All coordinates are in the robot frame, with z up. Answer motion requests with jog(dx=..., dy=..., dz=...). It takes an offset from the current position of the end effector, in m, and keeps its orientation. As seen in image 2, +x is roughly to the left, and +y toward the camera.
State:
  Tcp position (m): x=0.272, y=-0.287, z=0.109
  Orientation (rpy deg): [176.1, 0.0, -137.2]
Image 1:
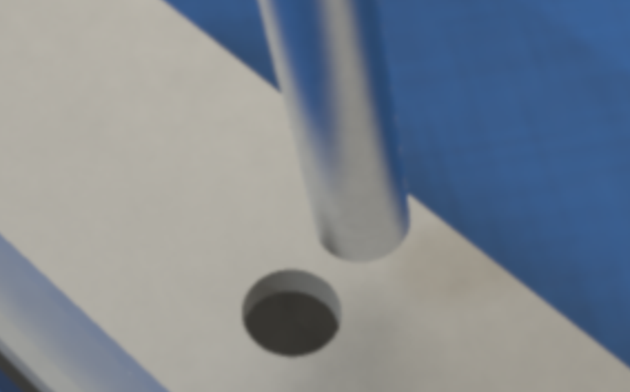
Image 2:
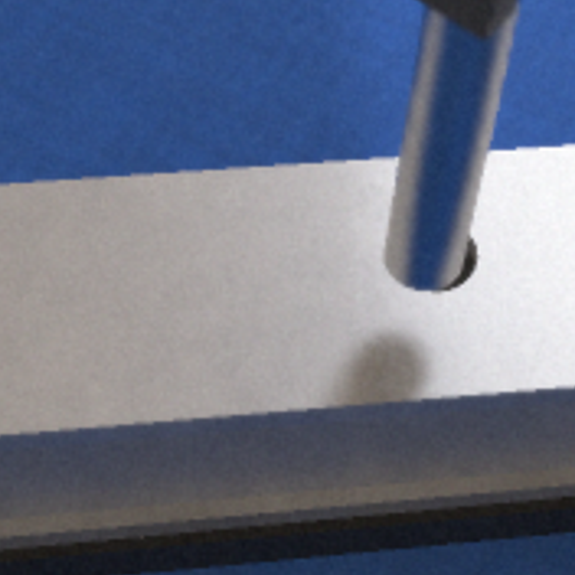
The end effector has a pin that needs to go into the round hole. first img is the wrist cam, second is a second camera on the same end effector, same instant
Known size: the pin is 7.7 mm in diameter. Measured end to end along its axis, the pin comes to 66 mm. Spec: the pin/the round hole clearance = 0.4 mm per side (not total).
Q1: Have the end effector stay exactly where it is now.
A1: jog(dx=0.000, dy=0.000, dz=0.000)
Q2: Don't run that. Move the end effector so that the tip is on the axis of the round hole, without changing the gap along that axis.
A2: jog(dx=-0.002, dy=-0.006, dz=0.000)
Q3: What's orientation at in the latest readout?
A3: [176.1, 0.0, -137.2]
